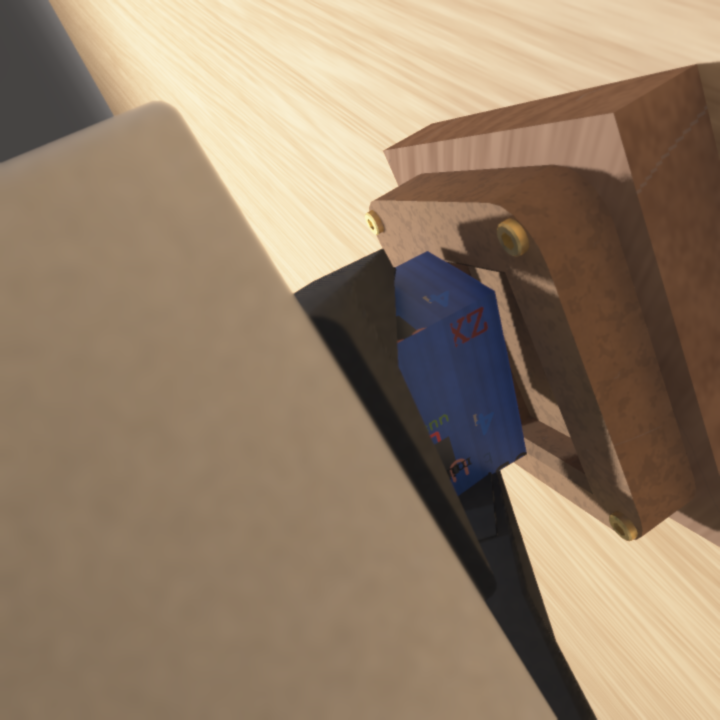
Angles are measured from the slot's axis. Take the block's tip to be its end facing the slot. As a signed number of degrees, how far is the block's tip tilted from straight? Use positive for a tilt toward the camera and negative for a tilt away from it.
-1.8°
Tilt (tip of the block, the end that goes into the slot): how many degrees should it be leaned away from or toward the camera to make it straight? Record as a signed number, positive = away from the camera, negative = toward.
-1.8°
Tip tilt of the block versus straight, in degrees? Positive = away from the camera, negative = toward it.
+1.8°
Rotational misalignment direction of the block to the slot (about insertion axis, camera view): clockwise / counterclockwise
clockwise
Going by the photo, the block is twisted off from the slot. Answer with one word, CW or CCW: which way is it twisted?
CW
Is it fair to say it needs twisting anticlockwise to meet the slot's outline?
Yes
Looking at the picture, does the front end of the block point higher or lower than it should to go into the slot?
lower
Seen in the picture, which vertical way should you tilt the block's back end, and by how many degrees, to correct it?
Down, 3.4°
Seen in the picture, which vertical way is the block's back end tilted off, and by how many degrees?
Up, 3.4°
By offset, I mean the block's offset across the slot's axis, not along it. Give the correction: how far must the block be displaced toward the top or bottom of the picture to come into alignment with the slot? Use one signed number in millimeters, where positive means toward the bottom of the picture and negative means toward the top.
+6 mm
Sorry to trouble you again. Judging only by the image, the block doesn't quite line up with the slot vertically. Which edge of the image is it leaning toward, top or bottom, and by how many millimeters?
Top, 6 mm
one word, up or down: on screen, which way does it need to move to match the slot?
down
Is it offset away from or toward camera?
Toward
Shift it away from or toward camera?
Away
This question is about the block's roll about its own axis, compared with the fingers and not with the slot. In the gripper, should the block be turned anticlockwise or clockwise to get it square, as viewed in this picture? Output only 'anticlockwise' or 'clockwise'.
anticlockwise
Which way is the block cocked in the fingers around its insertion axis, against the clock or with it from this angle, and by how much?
With the clock, 12.8°
